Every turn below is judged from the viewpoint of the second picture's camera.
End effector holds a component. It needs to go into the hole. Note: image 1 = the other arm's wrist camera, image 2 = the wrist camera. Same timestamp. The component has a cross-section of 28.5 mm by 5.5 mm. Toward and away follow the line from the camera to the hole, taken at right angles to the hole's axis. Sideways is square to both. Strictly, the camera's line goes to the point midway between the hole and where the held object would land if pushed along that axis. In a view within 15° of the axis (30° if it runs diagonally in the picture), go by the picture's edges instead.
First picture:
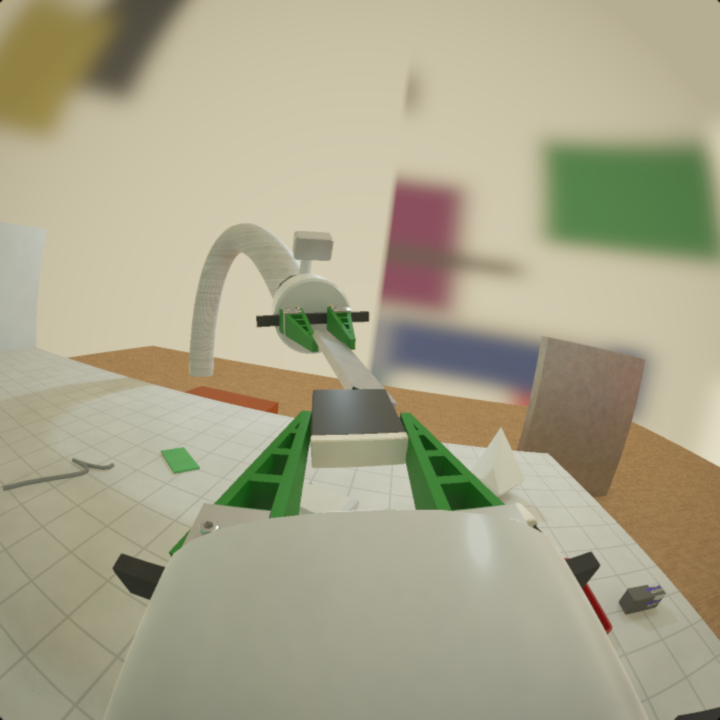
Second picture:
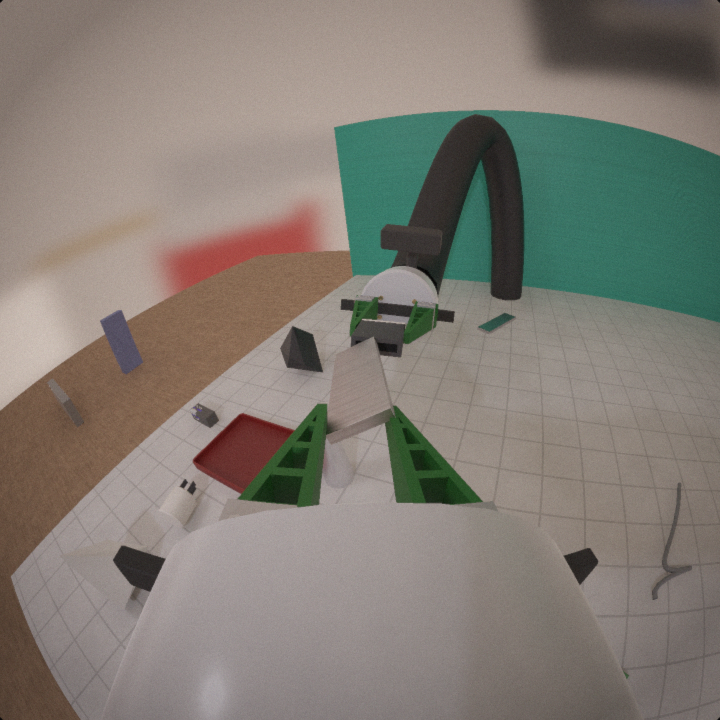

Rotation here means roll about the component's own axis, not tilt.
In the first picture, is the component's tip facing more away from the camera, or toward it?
toward
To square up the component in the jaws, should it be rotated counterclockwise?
no
